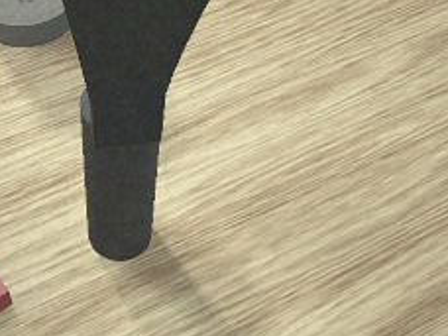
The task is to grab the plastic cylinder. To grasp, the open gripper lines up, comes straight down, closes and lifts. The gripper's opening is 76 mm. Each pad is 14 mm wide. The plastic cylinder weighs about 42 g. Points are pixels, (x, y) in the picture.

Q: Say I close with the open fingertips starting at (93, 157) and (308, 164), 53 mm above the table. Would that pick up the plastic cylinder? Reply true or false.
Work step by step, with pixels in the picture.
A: Way in: a finger hits the plastic cylinder at (80, 110).
Answer: false
